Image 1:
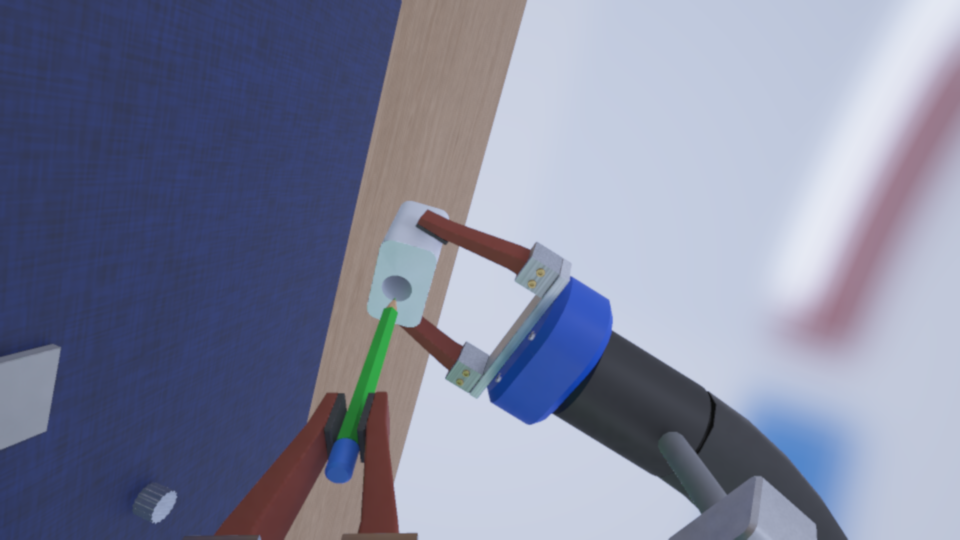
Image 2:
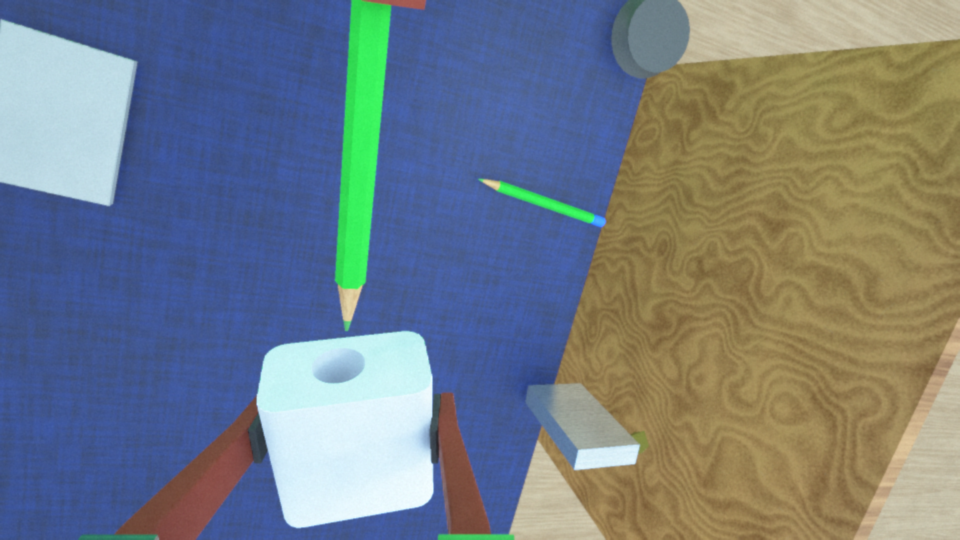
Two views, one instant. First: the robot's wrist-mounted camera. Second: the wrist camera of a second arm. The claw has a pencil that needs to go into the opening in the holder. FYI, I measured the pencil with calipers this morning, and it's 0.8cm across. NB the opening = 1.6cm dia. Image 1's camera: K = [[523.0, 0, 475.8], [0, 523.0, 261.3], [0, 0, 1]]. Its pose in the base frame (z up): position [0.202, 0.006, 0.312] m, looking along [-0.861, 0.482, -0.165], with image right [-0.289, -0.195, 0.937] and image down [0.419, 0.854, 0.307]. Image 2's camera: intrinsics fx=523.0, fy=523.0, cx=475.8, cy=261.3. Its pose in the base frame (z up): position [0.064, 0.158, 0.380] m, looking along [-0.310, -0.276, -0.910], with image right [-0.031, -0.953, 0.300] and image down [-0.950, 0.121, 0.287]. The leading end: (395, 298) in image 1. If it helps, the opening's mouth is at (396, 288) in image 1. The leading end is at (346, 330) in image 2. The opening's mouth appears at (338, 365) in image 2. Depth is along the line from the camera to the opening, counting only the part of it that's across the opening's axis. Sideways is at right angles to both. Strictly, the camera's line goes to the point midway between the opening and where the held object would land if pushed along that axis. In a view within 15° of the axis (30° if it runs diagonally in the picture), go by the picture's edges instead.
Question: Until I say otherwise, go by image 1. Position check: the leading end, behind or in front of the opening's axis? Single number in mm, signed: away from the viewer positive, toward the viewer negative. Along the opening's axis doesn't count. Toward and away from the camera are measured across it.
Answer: -3.6
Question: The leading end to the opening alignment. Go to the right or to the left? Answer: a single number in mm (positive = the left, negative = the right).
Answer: 0.9
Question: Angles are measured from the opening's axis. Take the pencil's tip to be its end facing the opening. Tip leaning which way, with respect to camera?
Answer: Away from the camera.
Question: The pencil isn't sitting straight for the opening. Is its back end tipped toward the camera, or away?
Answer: Toward
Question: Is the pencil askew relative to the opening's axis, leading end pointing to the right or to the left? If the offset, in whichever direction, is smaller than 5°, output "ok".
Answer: ok
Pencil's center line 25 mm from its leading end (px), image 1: (387, 322)
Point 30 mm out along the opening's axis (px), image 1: (383, 322)
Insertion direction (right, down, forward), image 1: [0.07, -0.48, 0.88]
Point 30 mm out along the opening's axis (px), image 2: (328, 282)
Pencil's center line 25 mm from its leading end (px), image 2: (352, 257)
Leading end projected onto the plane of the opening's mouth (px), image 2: (350, 366)
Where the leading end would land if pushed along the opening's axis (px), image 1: (400, 283)
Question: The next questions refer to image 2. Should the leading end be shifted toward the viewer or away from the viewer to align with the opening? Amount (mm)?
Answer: 1.5 mm away
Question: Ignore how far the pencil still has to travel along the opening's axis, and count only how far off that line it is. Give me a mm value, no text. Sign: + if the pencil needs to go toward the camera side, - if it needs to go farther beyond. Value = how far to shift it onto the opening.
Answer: -1.5
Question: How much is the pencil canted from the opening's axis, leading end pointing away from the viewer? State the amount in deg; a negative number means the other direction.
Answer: 3
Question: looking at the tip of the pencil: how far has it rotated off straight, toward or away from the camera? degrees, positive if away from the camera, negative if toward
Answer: +3°
